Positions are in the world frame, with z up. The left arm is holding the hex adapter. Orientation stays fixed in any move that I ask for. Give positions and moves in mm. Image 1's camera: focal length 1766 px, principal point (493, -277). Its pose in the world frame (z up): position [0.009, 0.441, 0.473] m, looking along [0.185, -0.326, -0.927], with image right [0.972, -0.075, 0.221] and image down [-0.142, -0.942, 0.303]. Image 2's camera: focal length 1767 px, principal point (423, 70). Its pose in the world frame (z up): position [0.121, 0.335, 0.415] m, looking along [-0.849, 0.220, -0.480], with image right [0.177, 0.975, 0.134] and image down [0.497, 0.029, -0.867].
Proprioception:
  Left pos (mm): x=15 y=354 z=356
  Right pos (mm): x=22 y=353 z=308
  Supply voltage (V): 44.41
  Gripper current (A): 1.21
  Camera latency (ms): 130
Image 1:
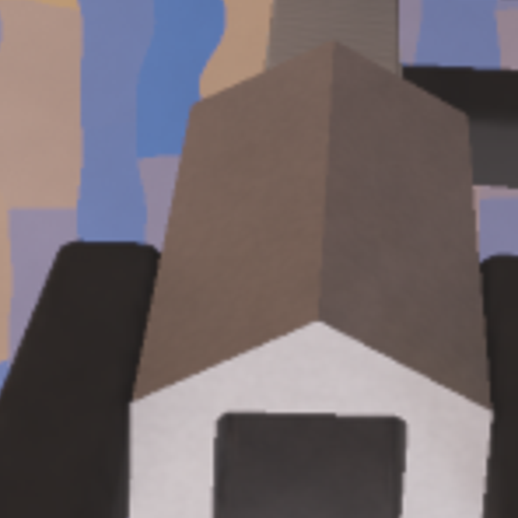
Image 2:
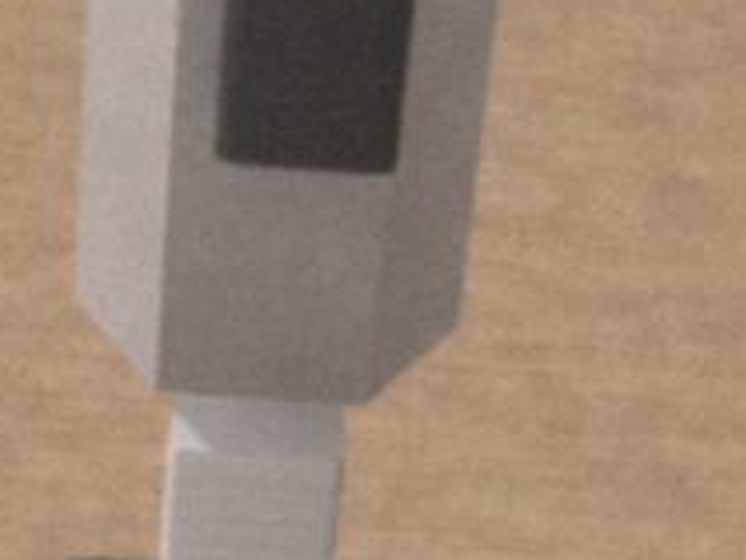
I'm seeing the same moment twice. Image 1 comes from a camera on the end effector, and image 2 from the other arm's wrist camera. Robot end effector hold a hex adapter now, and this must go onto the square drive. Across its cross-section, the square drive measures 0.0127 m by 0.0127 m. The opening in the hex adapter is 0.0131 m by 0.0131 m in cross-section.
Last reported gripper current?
1.21 A
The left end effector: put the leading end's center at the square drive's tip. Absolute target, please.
x=16 y=354 z=348
